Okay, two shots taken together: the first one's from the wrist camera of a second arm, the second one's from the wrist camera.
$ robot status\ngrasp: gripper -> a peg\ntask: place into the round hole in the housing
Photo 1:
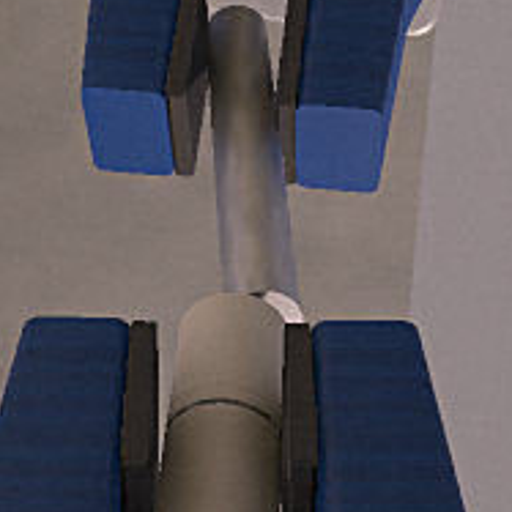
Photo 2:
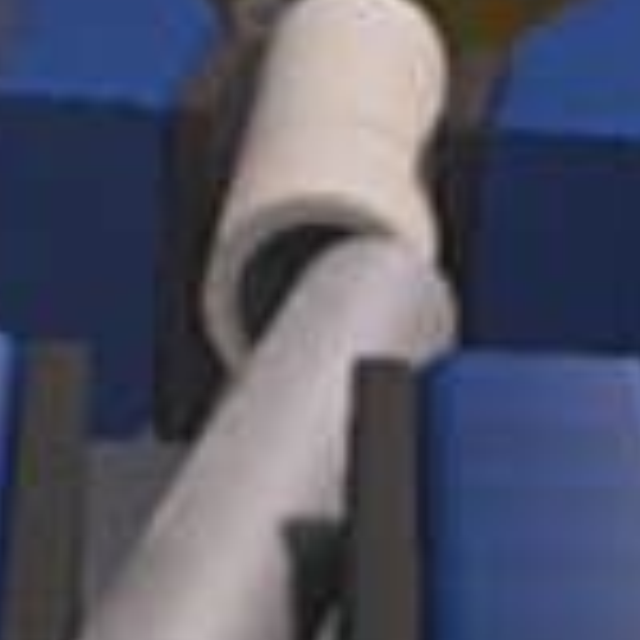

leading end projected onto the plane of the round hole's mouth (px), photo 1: [262, 332]
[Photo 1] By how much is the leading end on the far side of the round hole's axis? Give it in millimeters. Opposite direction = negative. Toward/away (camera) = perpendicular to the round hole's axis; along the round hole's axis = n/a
-0.3
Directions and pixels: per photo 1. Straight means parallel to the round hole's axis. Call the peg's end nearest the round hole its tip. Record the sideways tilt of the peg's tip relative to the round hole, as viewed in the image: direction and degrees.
Right, 6.6°
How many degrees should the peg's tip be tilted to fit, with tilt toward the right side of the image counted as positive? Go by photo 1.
-6.6°
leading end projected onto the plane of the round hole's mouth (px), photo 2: [374, 308]
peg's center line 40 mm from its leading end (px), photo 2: [214, 617]
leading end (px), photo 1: [263, 322]
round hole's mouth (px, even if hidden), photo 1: [234, 332]
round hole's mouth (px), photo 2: [317, 302]
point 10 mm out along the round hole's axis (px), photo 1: [241, 267]
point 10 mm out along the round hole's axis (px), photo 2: [307, 366]
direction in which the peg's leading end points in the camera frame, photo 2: [0.17, -0.14, 0.98]
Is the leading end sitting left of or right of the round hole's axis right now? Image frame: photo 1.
right
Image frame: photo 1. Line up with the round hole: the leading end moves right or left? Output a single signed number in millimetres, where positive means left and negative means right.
+2.7
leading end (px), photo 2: [373, 318]
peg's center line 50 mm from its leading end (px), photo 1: [238, 53]
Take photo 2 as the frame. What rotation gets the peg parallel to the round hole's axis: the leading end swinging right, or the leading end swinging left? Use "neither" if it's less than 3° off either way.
left
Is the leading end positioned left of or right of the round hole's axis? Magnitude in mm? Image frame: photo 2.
right, 2.7 mm
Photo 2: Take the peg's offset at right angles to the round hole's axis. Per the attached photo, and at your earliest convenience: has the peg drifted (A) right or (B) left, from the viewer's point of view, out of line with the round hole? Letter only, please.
A
